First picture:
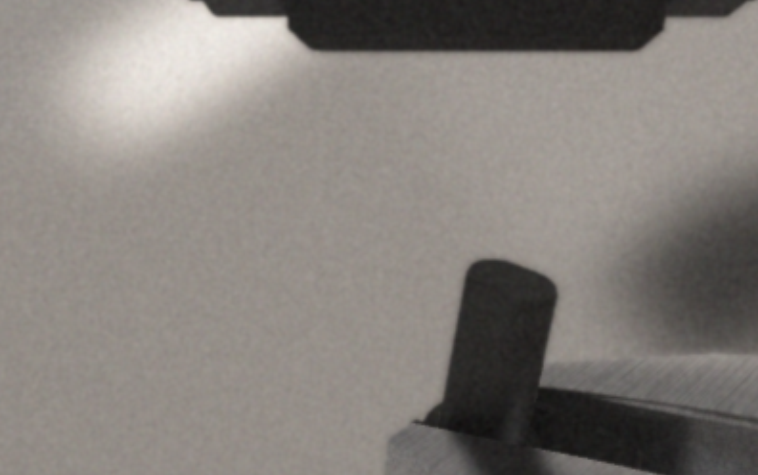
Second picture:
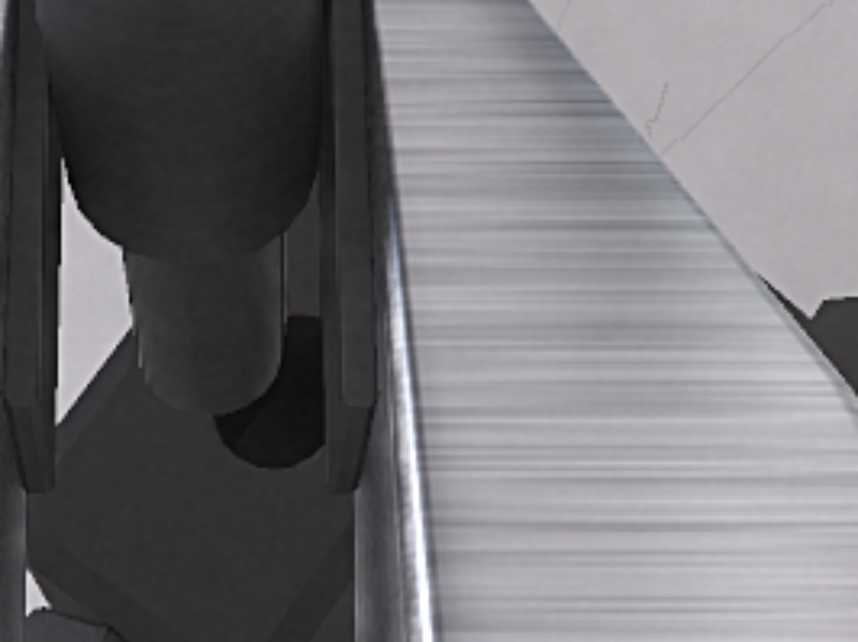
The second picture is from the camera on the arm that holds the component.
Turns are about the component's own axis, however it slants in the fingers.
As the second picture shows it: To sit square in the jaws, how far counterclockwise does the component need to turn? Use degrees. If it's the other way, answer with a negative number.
8
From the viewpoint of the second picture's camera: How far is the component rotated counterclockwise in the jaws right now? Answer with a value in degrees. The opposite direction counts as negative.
-8
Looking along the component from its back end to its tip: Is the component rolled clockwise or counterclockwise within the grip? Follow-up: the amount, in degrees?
Clockwise, 8°
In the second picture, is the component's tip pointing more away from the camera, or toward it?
Away
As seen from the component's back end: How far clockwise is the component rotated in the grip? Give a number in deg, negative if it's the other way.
8
